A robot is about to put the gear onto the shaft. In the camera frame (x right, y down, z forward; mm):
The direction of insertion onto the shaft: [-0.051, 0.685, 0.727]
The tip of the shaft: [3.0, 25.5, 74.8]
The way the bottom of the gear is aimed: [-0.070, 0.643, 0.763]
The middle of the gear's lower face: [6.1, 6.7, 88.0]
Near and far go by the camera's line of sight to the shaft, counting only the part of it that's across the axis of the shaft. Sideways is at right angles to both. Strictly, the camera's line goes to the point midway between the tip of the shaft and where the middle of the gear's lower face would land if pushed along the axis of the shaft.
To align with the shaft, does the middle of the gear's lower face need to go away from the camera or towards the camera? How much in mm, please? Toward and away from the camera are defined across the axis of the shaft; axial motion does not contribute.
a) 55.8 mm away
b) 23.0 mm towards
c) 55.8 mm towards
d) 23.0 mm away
b
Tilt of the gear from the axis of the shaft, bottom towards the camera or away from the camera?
Away
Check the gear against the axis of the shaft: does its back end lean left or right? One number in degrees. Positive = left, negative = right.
-1.6
